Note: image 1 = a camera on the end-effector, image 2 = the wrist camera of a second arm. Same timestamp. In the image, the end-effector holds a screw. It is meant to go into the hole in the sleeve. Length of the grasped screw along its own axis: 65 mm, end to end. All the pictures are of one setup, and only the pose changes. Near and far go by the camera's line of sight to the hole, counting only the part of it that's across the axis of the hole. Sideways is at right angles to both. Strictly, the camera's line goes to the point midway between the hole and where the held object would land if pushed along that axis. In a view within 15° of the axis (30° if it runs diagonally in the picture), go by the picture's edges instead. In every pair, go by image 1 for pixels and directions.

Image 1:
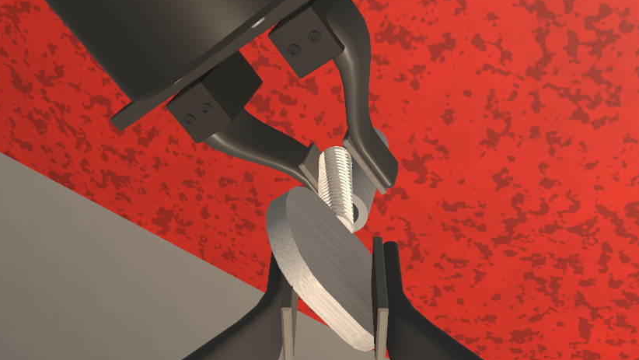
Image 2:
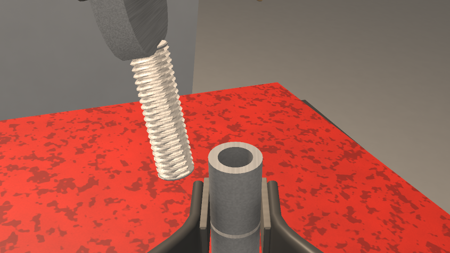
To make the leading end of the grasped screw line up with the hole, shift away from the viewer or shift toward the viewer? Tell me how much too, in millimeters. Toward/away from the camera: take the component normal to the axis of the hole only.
24.9 mm away

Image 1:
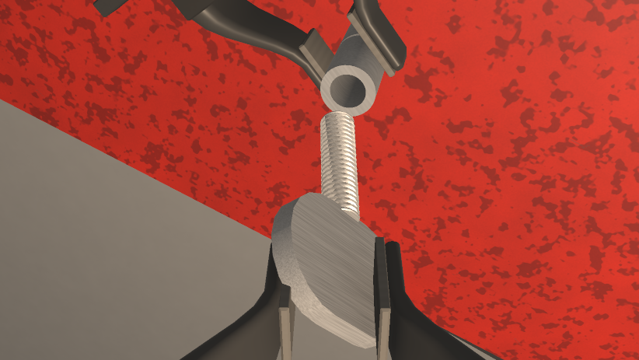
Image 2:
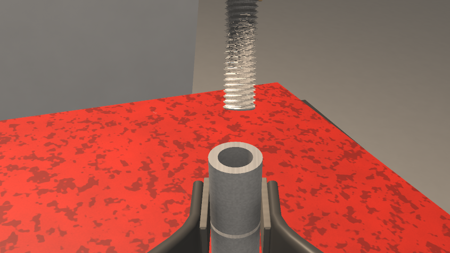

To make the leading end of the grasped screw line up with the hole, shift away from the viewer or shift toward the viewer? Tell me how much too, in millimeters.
1.8 mm toward

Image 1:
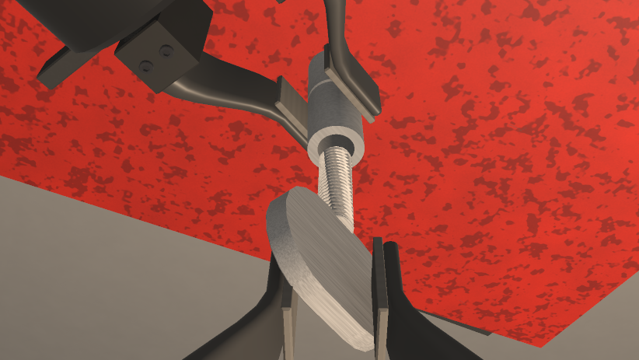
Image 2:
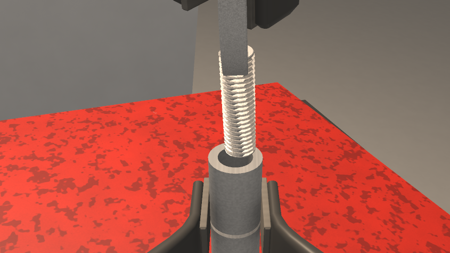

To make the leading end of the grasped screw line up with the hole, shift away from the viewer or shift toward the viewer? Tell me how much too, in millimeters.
2.3 mm toward

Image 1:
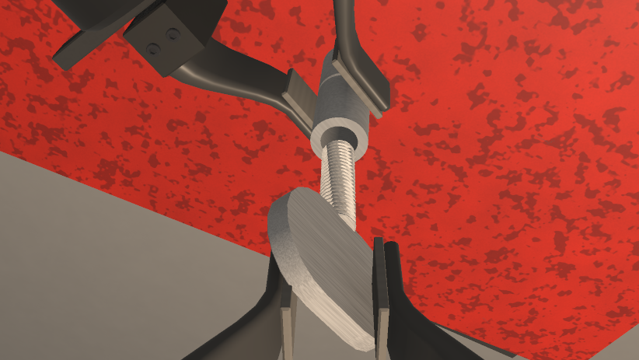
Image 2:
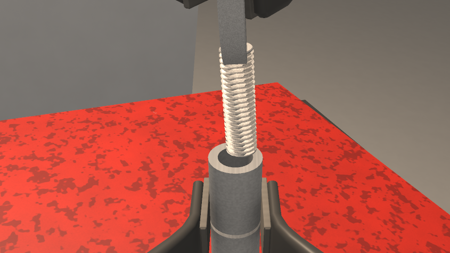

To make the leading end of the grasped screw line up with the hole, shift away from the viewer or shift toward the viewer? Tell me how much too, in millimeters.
3.2 mm toward

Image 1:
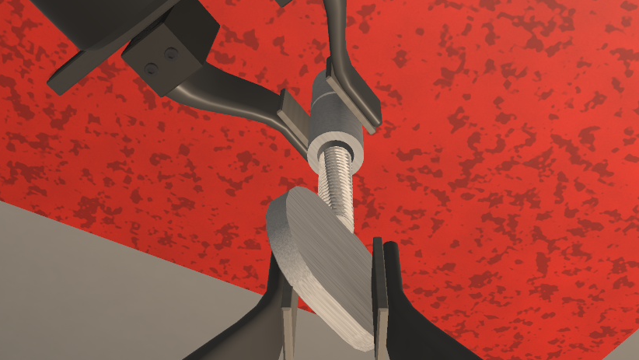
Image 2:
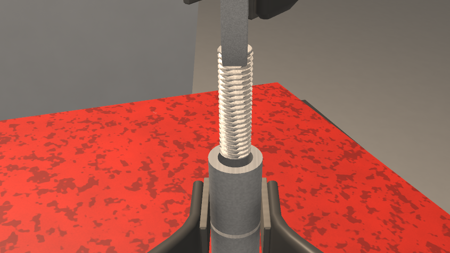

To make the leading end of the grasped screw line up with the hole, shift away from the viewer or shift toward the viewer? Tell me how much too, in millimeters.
0.0 mm
